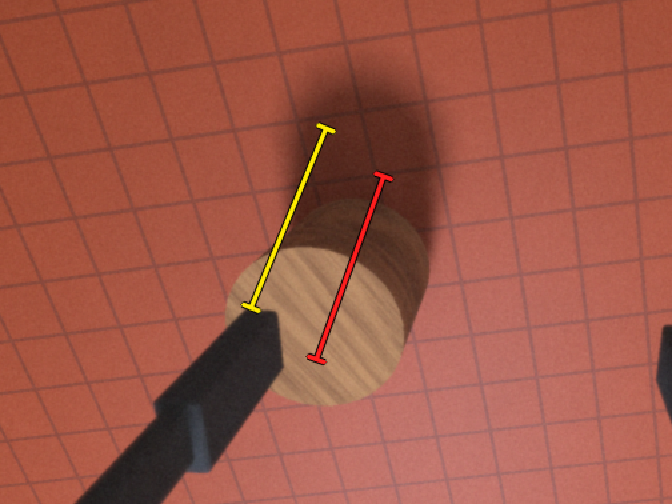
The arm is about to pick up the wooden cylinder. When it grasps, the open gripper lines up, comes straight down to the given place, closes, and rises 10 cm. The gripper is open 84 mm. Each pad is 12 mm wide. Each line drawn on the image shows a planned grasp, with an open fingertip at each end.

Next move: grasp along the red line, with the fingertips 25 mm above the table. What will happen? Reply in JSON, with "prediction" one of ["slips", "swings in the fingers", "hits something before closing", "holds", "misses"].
{"prediction": "holds"}
